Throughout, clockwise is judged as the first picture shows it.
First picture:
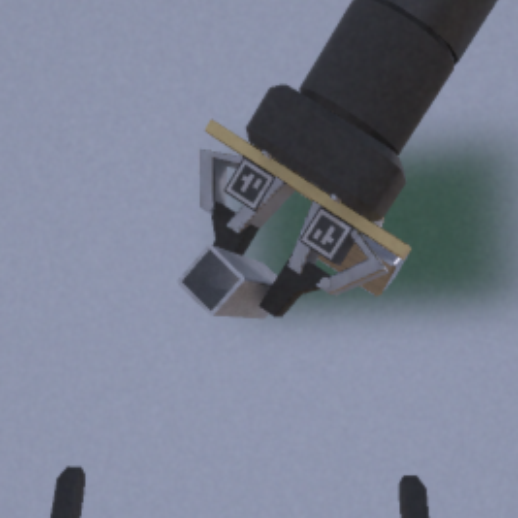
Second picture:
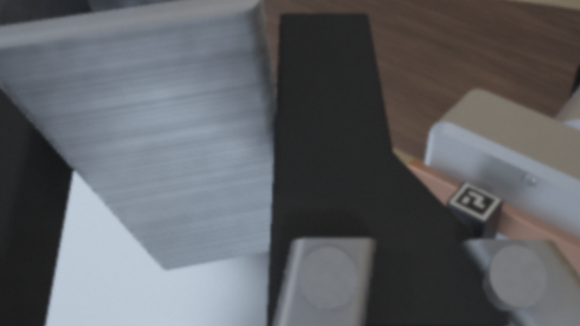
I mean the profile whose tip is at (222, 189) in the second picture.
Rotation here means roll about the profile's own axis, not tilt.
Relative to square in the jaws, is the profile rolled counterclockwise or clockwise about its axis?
Clockwise
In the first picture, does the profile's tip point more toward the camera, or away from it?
Toward
